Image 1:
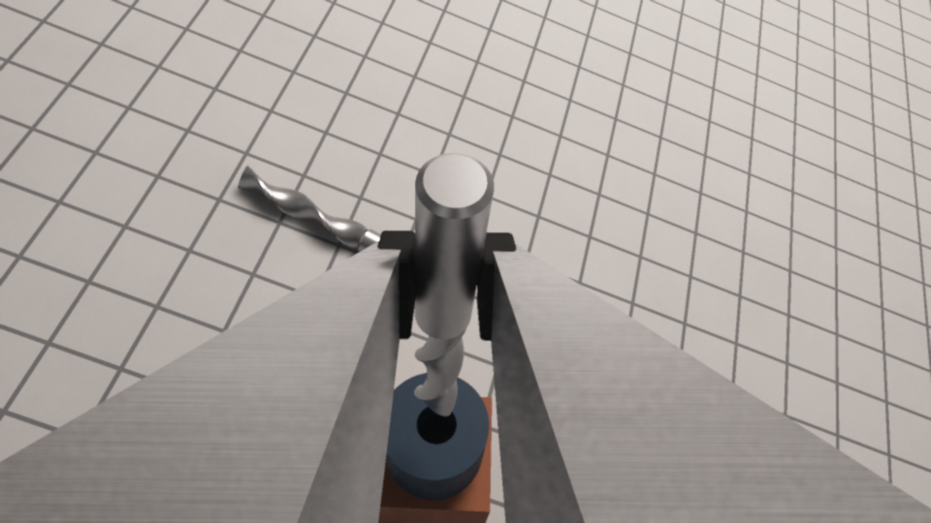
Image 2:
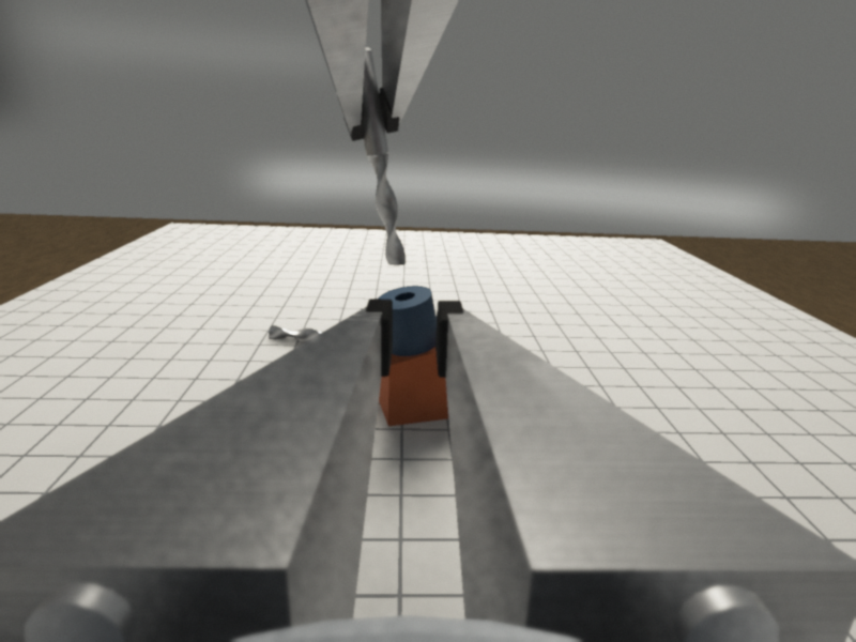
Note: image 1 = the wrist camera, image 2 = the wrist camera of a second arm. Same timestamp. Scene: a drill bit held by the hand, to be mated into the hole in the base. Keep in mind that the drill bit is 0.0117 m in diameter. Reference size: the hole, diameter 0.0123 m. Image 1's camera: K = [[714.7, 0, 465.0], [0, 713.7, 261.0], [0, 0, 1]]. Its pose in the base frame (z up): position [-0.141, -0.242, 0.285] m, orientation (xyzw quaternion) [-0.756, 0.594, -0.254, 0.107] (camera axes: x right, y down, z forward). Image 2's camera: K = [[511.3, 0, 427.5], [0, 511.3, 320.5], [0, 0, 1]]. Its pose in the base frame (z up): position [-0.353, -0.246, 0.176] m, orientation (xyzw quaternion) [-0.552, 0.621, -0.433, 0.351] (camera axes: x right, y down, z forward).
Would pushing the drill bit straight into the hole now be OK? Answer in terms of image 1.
No. Move the drill bit 0.6 mm right and 0.9 mm closer to the camera. Then guide it straight in.
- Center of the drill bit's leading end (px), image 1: (434, 400)
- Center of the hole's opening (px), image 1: (436, 424)
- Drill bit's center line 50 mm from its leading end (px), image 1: (441, 333)
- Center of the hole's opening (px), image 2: (404, 296)
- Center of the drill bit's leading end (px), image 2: (396, 264)
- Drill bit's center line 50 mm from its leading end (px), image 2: (381, 174)
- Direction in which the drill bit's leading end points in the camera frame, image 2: [0.14, 0.89, 0.44]
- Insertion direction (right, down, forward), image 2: [0.17, 0.89, 0.43]
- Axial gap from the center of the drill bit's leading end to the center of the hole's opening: 20.2 mm
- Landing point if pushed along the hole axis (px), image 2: (403, 296)
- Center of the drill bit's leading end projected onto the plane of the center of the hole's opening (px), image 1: (434, 421)
